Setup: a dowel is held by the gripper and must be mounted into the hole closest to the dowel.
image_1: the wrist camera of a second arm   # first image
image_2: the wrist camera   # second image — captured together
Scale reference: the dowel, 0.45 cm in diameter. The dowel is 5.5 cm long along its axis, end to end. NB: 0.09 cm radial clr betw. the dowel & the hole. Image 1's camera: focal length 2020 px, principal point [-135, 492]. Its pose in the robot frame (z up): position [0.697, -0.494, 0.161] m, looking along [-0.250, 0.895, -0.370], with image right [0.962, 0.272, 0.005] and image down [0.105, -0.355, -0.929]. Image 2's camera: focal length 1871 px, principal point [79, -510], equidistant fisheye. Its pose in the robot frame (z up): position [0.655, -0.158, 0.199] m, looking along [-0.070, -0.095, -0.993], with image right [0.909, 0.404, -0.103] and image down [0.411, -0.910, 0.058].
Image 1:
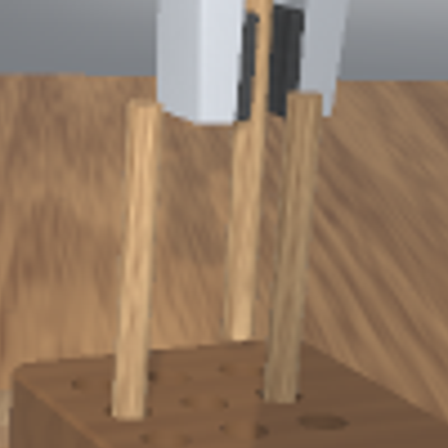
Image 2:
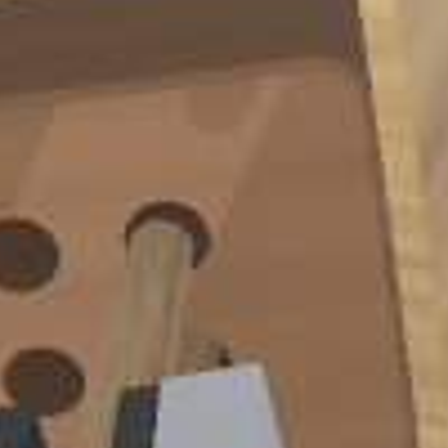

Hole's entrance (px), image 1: [240, 370]
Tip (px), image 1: [238, 334]
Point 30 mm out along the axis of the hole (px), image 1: [257, 160]
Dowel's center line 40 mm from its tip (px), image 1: [252, 49]
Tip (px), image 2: [161, 247]
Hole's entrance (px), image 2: [167, 239]
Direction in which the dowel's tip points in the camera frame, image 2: [0.13, -0.07, 0.99]
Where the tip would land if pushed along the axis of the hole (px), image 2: [165, 220]
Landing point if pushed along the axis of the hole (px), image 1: [235, 366]
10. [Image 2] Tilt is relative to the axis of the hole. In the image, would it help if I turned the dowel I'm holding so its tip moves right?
No
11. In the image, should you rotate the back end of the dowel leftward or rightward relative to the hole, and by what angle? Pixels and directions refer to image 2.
Rightward, 2°
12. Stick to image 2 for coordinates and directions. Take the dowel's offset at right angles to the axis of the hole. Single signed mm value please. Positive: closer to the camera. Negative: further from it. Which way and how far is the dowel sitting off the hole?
1.6
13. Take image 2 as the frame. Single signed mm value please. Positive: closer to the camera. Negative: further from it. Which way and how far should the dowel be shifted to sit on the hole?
-1.6
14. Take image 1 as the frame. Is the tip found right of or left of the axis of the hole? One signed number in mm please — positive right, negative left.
-0.7
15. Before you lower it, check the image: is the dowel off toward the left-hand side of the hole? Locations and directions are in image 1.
Yes
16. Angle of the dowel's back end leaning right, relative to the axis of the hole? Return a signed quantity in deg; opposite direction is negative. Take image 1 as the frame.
-1
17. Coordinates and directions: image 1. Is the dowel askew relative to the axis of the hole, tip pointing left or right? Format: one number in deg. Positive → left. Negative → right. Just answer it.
-1
